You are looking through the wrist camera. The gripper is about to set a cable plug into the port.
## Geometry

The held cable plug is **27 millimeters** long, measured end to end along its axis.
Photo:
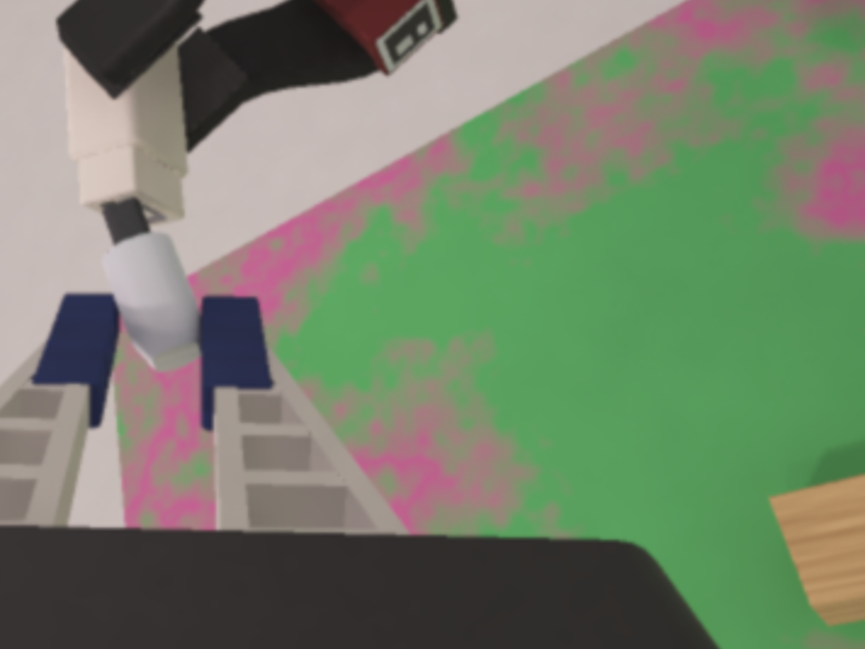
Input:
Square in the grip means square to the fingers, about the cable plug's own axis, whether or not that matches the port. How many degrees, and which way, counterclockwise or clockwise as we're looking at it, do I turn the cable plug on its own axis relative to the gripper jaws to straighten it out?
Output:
5.0 degrees clockwise

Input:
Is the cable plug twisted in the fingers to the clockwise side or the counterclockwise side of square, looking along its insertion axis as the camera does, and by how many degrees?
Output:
the counterclockwise side, 5.0 degrees

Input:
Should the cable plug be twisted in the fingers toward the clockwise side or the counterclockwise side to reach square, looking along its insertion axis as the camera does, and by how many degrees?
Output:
the clockwise side, 5.0 degrees

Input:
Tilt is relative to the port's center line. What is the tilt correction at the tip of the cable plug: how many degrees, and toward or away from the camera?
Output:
7.0° toward the camera

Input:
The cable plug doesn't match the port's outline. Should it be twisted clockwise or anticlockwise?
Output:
anticlockwise

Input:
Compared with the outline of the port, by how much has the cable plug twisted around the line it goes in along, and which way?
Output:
Clockwise, 21.5°.

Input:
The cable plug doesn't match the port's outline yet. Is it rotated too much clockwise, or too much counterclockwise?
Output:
It's rotated too much clockwise.

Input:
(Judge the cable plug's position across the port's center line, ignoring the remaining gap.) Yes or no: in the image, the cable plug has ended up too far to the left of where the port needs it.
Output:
Yes

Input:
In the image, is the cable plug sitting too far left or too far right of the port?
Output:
Left

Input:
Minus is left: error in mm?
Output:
-1.8 mm

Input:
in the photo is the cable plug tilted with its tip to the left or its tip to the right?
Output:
left

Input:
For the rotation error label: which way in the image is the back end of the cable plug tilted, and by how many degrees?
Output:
Right, 14.9°

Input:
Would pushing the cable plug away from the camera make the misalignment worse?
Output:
No

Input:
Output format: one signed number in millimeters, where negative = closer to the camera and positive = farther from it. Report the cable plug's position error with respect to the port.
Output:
-8.9

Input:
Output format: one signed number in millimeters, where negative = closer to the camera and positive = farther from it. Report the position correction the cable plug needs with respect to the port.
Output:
8.9
